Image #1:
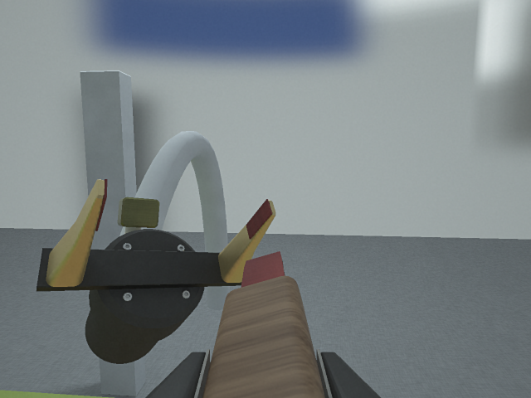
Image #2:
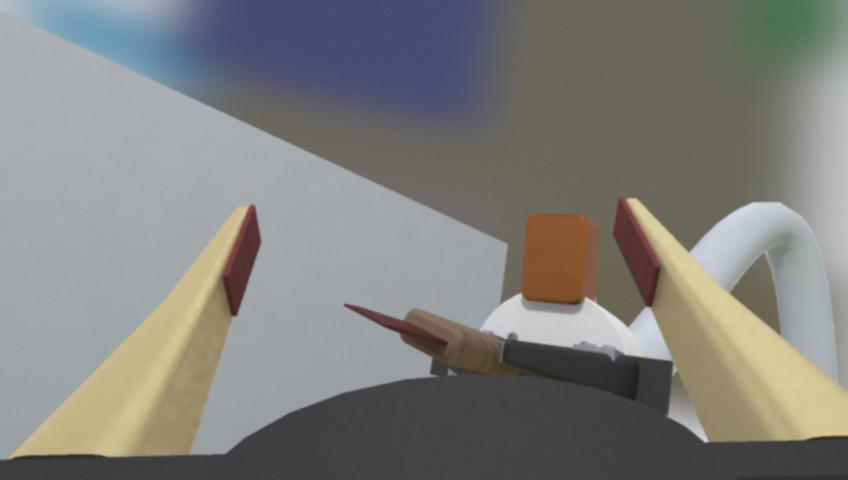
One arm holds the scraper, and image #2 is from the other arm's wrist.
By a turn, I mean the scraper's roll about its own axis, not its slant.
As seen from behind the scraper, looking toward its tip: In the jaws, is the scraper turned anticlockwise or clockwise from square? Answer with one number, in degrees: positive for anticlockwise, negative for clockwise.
17
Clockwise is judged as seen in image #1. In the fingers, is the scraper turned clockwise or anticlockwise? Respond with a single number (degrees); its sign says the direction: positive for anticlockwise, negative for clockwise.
17
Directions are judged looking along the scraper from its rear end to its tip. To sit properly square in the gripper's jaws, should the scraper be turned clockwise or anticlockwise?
Clockwise
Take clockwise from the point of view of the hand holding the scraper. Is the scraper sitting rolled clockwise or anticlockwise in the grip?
Anticlockwise
